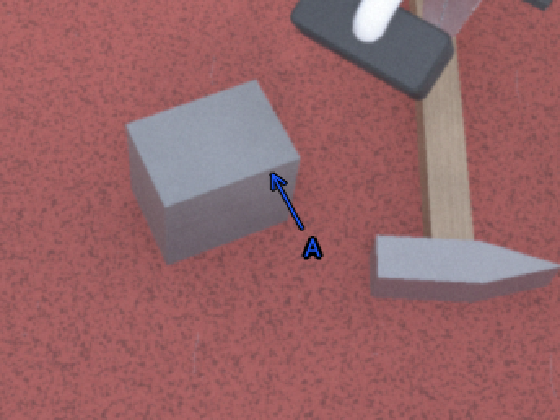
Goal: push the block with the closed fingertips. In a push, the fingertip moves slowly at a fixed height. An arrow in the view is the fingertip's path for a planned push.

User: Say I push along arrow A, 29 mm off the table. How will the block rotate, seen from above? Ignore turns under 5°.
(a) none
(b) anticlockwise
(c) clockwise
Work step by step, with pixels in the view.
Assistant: The push goes from [301, 228] to [272, 174].
In the view, it goes mostly up.
The center of mass is at [210, 174]. Projected to the push's height, it's at [210, 182].
The push's line passes right of the center of mass.
Pushing up, right of the center of mass, turns it counterclockwise.
Answer: b
